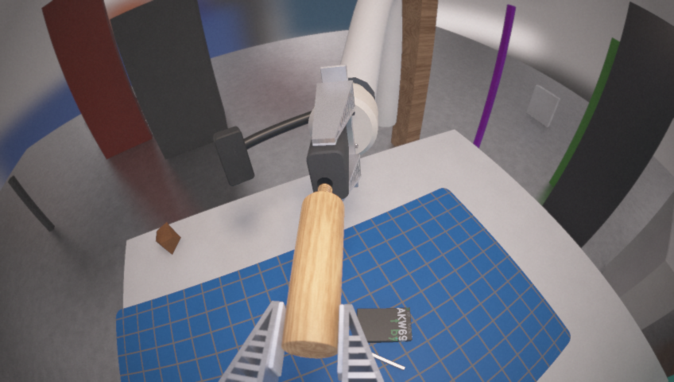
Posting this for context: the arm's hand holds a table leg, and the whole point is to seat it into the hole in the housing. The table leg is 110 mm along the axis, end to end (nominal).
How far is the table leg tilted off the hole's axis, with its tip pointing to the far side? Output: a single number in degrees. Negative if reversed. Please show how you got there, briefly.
Tip at [325, 189]
50 mm back along its center line: [319, 244]
If it were straight, that would be at [319, 245]
The difference has a component of 0.4 px to the near side
At about 1.18 px/mm, that's 0.4 / 1.18 = 0.3 mm
Its tail end leans asin(0.3 / 50) = 0° that way
So: 0
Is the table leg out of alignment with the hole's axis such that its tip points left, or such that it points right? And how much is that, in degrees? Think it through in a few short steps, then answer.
Tip at [325, 189]
50 mm back along its center line: [319, 244]
If it were straight, that would be at [319, 245]
The difference has a component of 0.4 px right
At about 1.83 px/mm, that's 0.4 / 1.83 = 0.2 mm
Its tail end leans asin(0.2 / 50) = 0° that way
So: 0°
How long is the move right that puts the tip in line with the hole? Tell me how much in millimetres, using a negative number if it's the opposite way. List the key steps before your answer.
Tip at [325, 189], hole at [324, 183]
Gap along the axis ≈ 6.3 mm
Pushed straight in, it lands at [325, 183]
Its miss has a component of 0.8 px right
Scale that way ≈ 1.42 px/mm
Offset = 0.8 / 1.42 = 0.6 mm
So: -0.6
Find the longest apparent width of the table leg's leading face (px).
14 px
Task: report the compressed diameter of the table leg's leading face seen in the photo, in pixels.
11 px
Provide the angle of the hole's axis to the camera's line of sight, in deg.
37°
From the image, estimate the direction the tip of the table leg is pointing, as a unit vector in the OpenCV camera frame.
[0.03, -0.61, 0.79]
